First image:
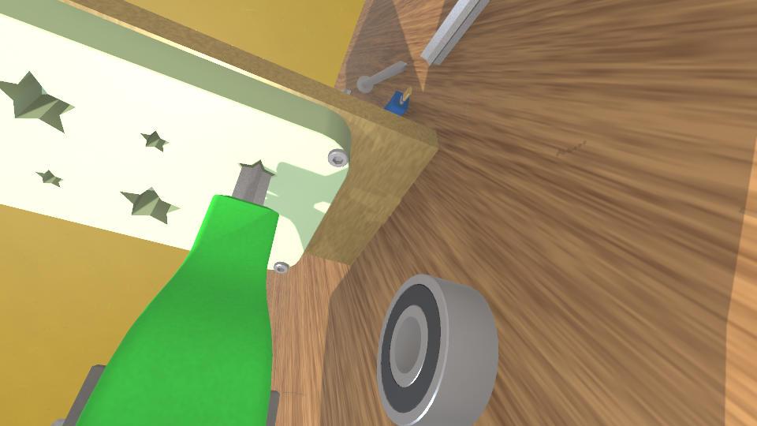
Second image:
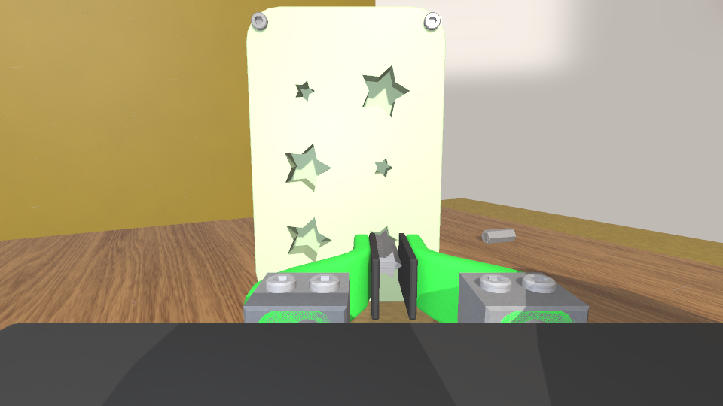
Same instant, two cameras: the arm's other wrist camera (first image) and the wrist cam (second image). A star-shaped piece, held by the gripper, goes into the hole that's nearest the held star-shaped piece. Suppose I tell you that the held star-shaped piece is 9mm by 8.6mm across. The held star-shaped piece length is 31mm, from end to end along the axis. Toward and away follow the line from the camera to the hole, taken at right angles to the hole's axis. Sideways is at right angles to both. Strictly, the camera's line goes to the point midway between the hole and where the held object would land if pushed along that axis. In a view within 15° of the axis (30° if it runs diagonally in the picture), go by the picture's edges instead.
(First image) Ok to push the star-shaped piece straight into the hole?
Yes. It's lined up and straight, so guide it straight in.
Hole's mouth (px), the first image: [256, 173]
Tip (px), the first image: [256, 174]
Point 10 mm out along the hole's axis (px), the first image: [248, 196]
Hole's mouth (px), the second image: [382, 240]
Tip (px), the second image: [382, 240]
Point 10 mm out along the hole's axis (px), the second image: [383, 247]
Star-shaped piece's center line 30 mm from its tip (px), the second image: [387, 264]
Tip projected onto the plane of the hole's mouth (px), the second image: [382, 240]
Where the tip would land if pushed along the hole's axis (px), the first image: [256, 173]
